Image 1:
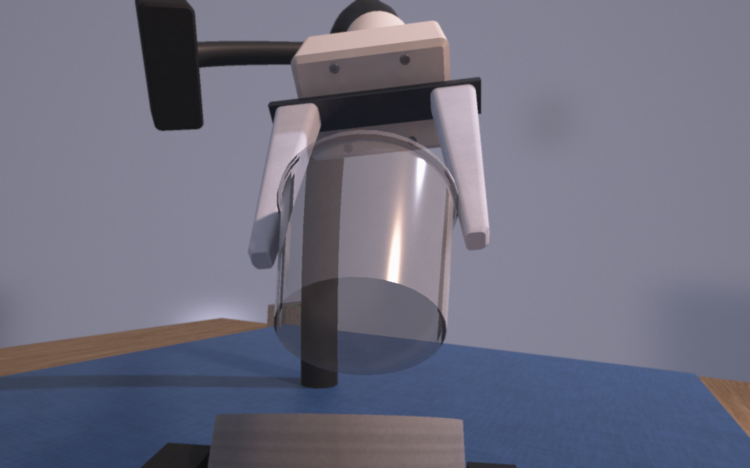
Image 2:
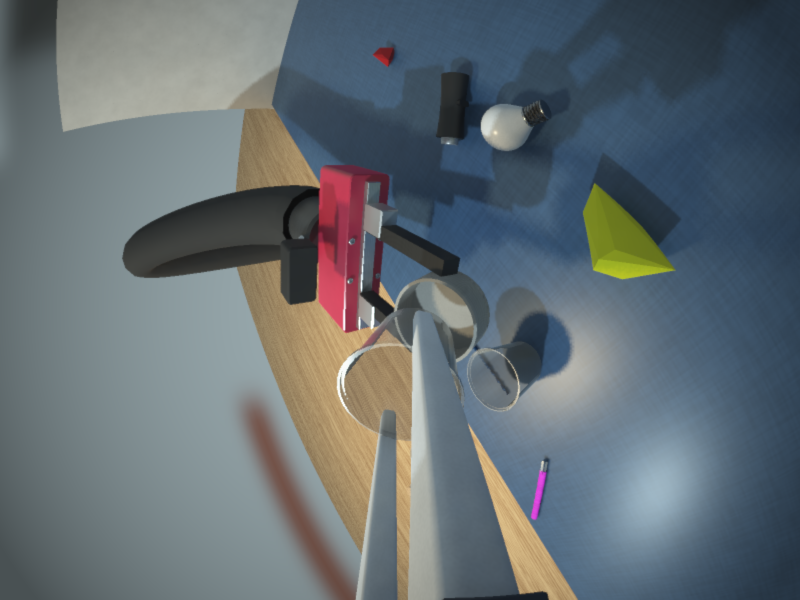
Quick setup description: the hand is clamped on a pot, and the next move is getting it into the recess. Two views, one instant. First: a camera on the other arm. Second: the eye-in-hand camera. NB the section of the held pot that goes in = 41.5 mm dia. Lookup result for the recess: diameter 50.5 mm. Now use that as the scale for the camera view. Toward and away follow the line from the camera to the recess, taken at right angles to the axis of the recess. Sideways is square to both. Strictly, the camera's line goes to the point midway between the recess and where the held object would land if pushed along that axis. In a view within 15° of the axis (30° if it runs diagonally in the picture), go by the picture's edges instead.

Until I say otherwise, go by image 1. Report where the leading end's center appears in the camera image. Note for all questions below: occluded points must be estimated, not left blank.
(360, 332)
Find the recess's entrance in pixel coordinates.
(341, 418)
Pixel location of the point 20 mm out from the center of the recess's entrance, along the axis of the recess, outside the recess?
(345, 330)
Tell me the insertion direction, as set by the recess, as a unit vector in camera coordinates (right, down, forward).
[-0.02, 0.91, -0.41]
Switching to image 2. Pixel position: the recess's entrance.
(433, 323)
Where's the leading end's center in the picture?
(414, 342)
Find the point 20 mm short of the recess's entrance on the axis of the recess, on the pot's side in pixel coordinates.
(416, 337)
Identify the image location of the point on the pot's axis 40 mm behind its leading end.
(401, 389)
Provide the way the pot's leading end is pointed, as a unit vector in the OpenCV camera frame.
[0.19, -0.45, 0.88]
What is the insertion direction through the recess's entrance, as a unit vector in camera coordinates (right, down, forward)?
[0.53, -0.33, 0.78]
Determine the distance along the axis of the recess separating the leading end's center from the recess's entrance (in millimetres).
19.5 mm
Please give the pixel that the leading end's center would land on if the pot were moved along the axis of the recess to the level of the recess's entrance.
(431, 328)
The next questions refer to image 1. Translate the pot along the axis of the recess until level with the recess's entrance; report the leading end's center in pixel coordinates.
(357, 419)
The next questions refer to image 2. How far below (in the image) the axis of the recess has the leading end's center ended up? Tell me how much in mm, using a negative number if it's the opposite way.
1.7
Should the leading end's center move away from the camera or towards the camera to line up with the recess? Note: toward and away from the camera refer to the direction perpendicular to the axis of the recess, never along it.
towards
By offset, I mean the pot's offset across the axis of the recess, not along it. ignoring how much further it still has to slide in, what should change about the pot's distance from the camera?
make it closer
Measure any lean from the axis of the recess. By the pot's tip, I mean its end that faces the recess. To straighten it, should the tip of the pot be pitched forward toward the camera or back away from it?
The tip should be pitched forward toward the camera.
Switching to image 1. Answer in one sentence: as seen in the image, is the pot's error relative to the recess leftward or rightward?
Its error is rightward.
